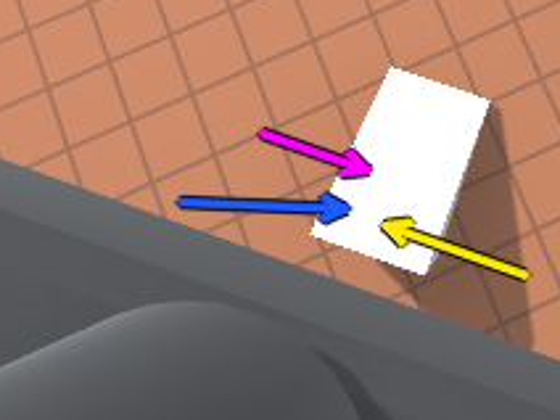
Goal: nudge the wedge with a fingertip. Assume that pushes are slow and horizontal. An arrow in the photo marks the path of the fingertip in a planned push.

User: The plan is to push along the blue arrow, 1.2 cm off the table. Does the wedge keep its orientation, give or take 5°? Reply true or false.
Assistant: false

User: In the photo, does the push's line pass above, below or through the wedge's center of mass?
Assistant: Below it

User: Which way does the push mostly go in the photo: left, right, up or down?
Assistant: right

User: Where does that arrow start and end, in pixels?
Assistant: From (181, 202) to (345, 209)
